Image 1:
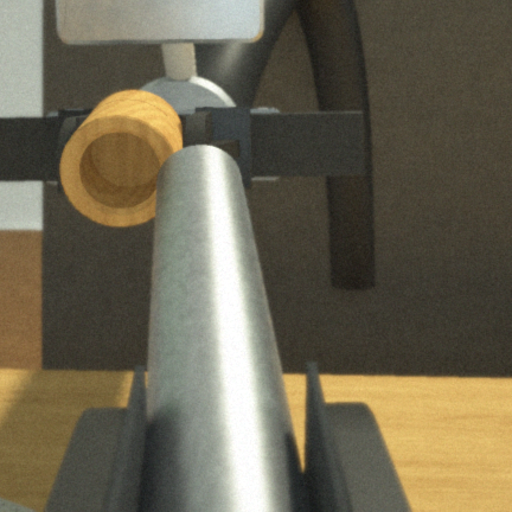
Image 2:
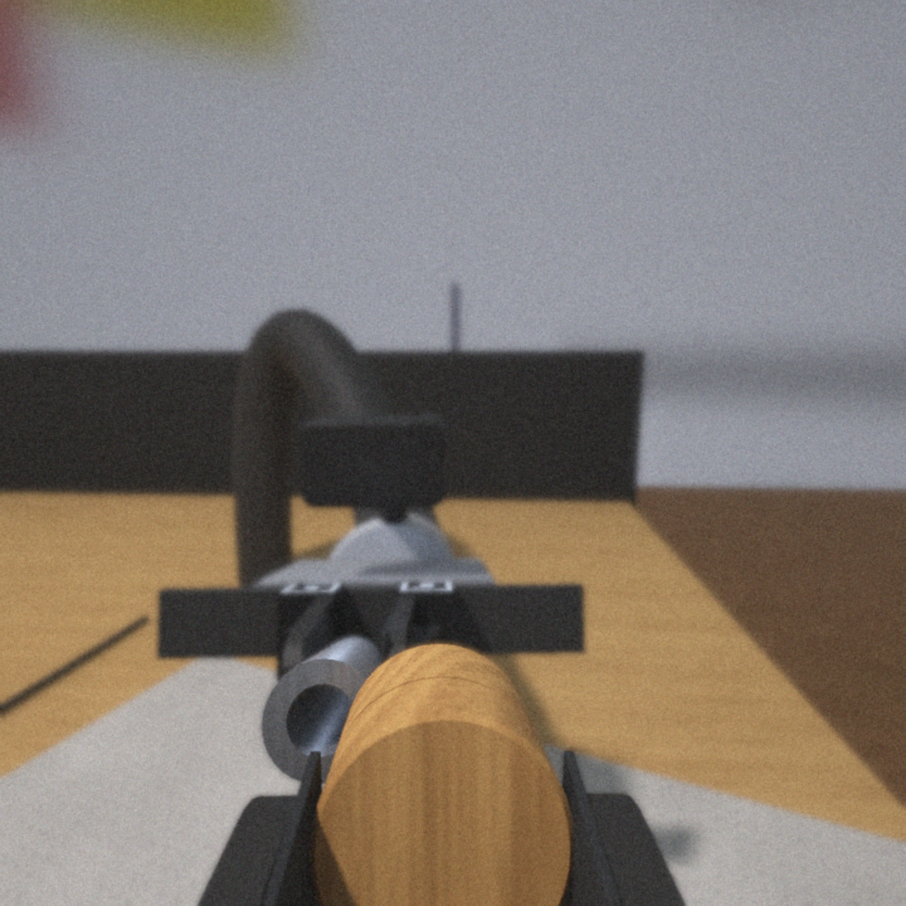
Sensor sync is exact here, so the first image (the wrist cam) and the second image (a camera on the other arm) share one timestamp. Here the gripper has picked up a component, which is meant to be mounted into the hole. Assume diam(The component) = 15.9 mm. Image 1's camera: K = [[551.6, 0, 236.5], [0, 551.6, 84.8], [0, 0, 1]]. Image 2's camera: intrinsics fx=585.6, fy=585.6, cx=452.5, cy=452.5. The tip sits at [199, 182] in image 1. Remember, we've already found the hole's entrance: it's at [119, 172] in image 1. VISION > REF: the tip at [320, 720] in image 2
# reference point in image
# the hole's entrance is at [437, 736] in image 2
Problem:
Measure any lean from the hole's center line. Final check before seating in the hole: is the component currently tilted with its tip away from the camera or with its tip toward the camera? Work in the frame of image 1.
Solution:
It is tilted with its tip 10° toward the camera.

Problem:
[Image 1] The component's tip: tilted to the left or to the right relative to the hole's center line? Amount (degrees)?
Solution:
left, 6°

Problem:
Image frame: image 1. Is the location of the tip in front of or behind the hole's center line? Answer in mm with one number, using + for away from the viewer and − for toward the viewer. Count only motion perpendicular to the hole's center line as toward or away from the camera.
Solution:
-4.2

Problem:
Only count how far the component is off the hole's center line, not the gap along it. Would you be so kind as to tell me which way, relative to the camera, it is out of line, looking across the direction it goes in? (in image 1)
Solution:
Toward the camera
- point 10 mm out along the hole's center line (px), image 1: [110, 192]
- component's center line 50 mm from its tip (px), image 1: [219, 442]
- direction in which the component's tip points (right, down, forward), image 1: [-0.11, -0.39, 0.92]
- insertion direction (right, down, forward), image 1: [-0.05, -0.20, 0.98]
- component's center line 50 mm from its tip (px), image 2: [346, 679]
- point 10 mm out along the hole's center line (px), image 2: [436, 707]
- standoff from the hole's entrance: 6.2 mm
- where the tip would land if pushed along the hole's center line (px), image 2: [312, 738]
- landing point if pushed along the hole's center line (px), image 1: [199, 170]
